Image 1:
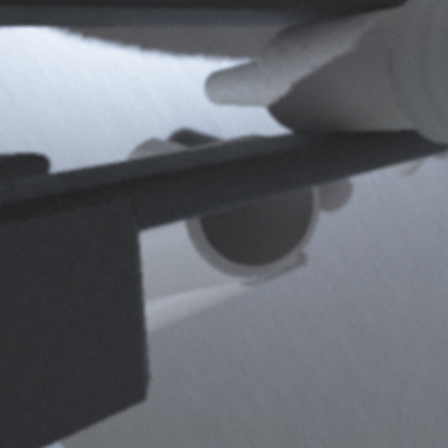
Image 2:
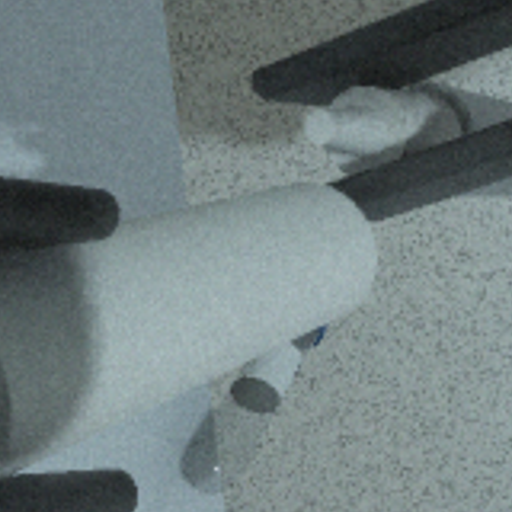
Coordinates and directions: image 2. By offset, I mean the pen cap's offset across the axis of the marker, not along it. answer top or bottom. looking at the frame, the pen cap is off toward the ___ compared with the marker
bottom
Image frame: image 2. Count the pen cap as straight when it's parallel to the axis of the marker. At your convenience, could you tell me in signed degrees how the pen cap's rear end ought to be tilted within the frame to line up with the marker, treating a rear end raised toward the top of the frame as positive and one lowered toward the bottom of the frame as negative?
+8°
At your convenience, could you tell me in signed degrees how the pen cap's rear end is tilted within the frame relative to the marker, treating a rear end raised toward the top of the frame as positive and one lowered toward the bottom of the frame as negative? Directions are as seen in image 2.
-8°
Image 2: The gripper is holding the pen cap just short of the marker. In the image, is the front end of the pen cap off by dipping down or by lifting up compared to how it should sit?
up
